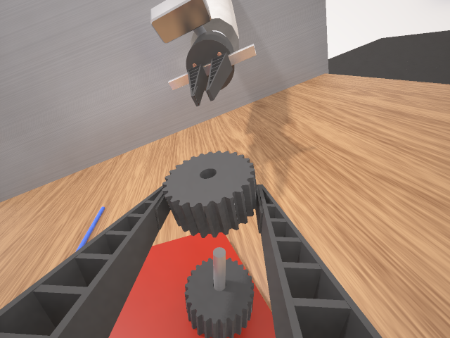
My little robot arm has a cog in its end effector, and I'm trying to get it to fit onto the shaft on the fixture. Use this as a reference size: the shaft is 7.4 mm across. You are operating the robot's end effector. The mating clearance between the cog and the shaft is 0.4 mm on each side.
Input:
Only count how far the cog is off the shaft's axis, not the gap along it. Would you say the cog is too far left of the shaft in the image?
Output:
Yes
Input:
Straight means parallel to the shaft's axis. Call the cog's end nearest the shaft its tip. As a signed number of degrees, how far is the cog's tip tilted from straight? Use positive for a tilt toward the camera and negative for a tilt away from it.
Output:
-8.4°
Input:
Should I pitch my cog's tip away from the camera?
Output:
No.
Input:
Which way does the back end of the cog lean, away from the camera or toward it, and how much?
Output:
Toward the camera, 8.4 degrees.
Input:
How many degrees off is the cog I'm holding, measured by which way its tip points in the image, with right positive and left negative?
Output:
10.5°
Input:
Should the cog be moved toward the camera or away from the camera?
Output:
toward the camera
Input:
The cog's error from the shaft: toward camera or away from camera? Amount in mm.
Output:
Away from camera, 3.1 mm.
